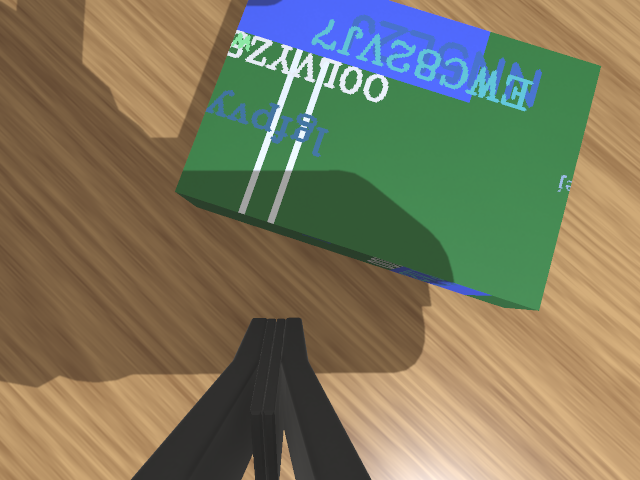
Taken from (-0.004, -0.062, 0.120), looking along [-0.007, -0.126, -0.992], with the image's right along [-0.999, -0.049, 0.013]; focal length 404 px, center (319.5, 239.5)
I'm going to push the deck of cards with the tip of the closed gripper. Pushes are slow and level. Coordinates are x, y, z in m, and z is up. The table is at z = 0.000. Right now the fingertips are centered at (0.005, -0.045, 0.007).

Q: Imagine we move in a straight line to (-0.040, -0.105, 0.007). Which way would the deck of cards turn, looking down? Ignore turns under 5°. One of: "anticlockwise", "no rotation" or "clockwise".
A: anticlockwise

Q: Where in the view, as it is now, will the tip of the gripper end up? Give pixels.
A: (445, 149)

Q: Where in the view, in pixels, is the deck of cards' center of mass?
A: (387, 140)

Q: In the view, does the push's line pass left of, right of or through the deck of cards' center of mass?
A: Right of it

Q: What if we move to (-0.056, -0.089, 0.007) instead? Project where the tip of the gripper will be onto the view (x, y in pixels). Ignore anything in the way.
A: (500, 205)
